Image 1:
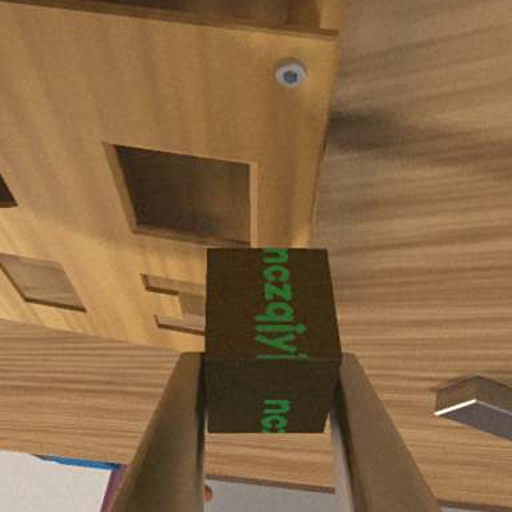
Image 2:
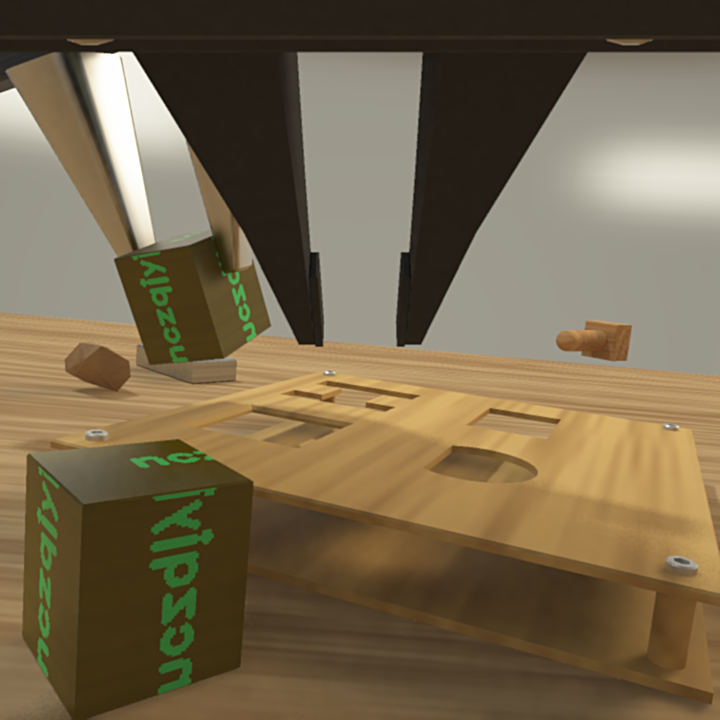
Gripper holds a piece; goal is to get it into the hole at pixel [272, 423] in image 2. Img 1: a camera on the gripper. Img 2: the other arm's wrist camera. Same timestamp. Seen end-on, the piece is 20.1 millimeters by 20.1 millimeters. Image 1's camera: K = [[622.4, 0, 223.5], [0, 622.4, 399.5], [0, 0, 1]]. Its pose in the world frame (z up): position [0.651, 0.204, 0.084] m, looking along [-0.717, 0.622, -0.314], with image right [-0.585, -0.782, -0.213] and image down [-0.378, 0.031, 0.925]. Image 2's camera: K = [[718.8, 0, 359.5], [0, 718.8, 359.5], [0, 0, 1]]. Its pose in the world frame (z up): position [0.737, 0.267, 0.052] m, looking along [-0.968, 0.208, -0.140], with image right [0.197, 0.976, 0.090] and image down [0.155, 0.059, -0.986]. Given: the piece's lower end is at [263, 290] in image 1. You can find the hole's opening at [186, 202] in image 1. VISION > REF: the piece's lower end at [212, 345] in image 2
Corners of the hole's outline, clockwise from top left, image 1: [110, 147], [248, 167], [250, 248], [136, 230]
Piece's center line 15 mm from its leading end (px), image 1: [266, 354]
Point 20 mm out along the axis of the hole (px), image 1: [160, 294]
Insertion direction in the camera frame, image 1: [0.21, -0.93, 0.31]
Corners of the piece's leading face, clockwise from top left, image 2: [149, 365], [201, 334], [271, 326], [224, 359]
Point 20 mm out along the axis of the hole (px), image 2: [278, 332]
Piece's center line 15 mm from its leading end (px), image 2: [192, 281]
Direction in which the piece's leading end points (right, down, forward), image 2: [0.22, 0.92, 0.31]
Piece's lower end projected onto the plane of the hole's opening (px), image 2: [208, 409]
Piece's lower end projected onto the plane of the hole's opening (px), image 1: [278, 222]
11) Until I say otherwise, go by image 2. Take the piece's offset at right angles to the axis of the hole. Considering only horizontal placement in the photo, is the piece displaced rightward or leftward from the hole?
It's displaced leftward.
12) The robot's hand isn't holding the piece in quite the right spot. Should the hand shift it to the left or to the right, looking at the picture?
It should shift it to the right.
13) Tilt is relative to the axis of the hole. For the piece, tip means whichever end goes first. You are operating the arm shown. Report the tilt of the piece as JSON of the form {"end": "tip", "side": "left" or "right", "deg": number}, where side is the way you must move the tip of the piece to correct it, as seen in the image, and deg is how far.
{"end": "tip", "side": "left", "deg": 19}
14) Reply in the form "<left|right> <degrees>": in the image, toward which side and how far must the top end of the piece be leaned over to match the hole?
right 19
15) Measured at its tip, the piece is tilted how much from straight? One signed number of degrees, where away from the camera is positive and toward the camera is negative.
+8°
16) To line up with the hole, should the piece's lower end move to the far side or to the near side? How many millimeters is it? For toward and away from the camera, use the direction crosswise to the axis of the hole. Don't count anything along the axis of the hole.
Near side, 10.8 mm
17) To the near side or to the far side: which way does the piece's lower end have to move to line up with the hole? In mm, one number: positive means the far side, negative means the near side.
-10.8
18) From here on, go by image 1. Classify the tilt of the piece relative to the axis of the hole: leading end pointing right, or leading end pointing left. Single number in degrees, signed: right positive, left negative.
-9
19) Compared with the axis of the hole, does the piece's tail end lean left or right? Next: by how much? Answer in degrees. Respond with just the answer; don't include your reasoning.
Right, 9°
